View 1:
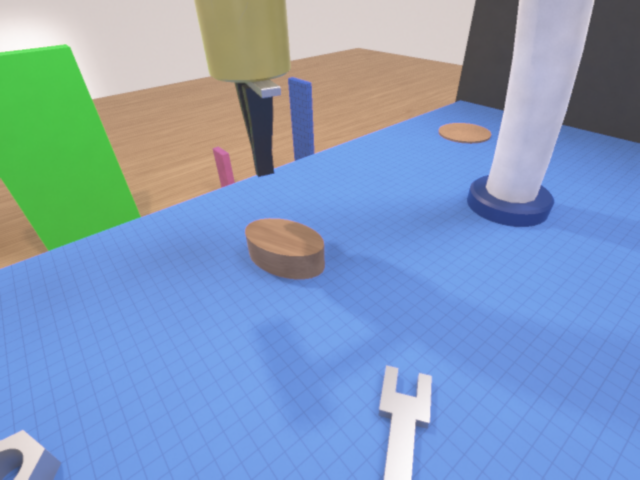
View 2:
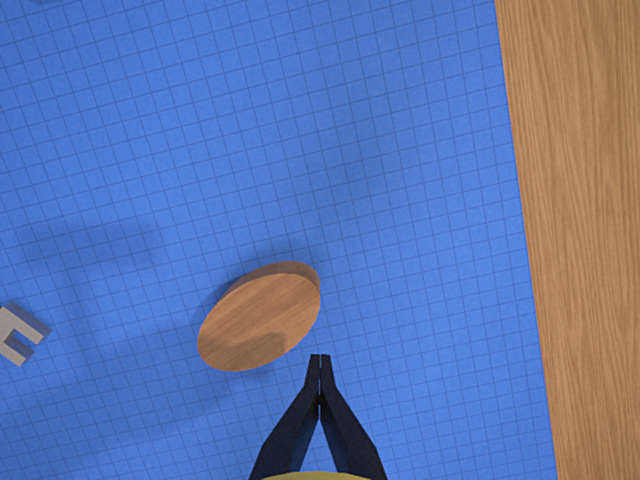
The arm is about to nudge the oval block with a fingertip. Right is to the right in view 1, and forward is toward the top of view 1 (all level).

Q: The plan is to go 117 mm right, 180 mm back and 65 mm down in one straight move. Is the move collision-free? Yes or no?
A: Yes
